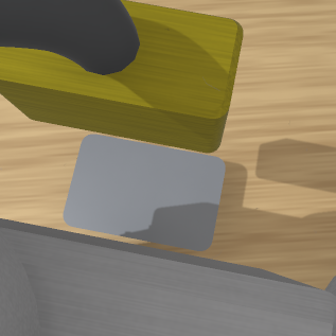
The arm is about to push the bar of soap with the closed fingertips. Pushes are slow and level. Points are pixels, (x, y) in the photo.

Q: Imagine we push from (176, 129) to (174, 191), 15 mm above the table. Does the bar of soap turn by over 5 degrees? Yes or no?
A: Yes
